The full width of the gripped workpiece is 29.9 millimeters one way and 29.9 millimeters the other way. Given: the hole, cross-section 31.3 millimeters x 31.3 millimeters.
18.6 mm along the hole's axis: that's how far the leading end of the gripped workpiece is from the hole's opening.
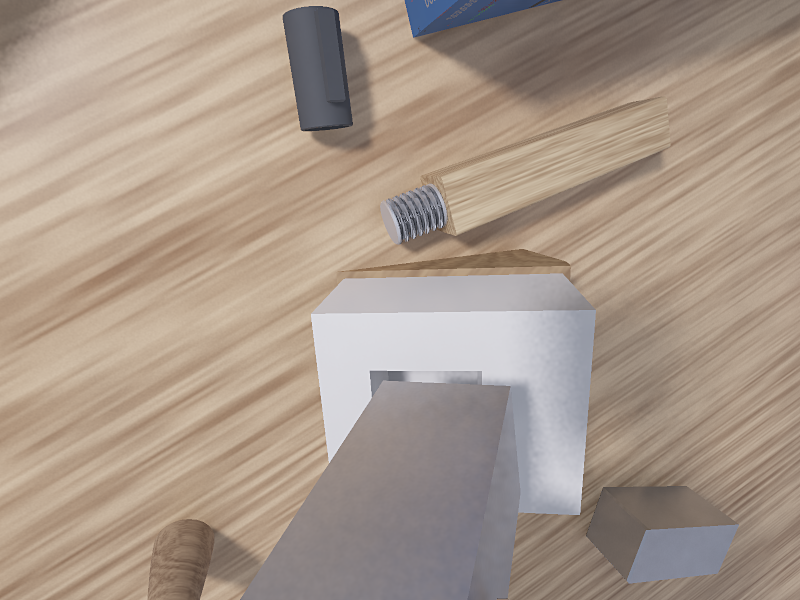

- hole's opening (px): [427, 420]
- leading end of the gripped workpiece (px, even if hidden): [452, 433]
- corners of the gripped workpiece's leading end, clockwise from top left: [388, 381], [507, 387], [516, 485], [407, 472]
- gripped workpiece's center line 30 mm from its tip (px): [415, 540]
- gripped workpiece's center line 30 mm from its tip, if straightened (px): [451, 532]
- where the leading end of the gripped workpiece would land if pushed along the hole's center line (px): [453, 395]
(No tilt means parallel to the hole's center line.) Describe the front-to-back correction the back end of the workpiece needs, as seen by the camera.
Leaning toward the camera
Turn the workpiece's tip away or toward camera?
away
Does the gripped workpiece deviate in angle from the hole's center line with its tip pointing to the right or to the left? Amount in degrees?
right, 11.9 degrees
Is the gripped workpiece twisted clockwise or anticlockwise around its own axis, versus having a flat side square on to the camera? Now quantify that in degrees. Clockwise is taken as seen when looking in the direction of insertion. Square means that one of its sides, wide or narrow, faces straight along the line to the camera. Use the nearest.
anticlockwise, 22.1 degrees
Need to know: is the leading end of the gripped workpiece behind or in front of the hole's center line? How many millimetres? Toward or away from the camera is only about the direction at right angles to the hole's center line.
in front, 8.8 mm
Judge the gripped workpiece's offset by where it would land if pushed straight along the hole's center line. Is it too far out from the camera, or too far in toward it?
Too far in toward the camera, 8.8 mm.
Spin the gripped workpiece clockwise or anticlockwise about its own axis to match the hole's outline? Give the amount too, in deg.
clockwise, 5.4 degrees
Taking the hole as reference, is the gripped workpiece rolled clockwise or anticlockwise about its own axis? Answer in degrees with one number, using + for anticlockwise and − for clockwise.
5.4
